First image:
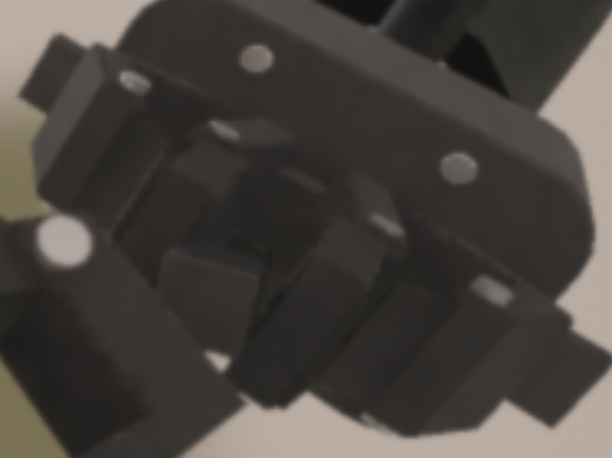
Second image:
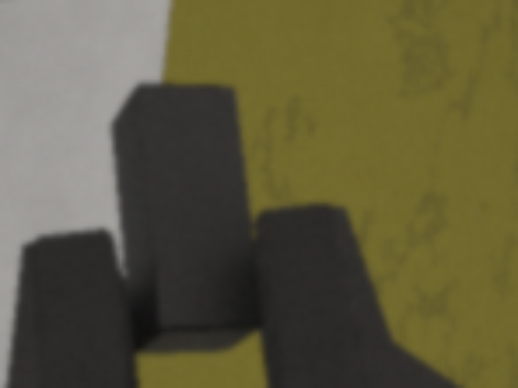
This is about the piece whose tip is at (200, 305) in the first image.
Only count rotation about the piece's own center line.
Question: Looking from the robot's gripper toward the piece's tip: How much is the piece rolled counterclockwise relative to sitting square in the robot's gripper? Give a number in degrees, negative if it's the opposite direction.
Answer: -20
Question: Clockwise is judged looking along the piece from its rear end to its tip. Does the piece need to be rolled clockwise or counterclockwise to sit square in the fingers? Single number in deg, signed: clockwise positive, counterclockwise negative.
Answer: -20
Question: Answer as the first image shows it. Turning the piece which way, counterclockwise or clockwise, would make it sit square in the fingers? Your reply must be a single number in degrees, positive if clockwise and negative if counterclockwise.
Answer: 20
